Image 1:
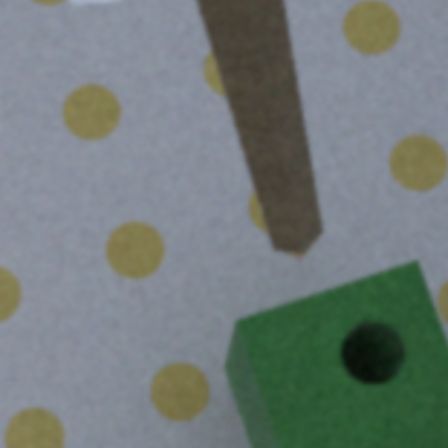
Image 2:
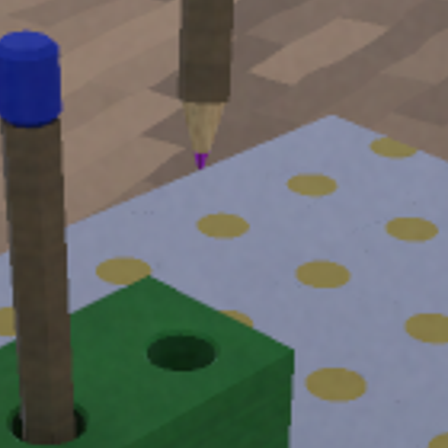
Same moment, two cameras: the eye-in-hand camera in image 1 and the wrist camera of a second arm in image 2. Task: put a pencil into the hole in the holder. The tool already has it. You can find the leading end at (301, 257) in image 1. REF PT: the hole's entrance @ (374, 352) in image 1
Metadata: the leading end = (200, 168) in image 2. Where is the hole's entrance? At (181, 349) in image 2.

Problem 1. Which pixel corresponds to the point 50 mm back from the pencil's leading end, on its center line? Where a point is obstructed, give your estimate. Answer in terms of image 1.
(257, 76)
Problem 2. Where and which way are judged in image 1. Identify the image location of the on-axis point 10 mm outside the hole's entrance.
(385, 343)
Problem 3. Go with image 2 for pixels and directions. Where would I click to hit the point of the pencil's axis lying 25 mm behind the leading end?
(207, 6)
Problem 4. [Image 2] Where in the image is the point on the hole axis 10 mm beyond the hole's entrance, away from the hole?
(181, 296)
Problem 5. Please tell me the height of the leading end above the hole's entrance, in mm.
23 mm
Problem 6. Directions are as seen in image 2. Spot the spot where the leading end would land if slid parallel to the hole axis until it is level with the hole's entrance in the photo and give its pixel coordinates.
(198, 291)
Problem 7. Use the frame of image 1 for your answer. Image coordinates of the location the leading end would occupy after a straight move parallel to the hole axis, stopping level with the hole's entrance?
(286, 290)
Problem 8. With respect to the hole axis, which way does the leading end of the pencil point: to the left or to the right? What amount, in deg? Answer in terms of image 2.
Left, 2°
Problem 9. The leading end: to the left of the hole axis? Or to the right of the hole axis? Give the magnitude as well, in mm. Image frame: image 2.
Right, 3 mm
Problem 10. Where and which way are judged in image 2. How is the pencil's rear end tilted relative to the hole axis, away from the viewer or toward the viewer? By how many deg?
Away, 14°
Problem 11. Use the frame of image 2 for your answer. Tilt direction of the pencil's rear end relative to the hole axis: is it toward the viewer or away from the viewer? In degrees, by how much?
Away, 14°
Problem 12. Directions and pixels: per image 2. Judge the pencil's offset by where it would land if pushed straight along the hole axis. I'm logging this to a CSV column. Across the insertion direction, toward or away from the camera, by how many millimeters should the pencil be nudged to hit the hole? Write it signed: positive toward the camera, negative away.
19
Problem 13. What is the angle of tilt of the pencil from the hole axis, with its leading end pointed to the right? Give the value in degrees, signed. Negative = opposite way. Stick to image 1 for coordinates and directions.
12
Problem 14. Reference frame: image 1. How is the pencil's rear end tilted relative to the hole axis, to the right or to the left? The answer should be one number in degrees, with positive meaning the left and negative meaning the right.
12
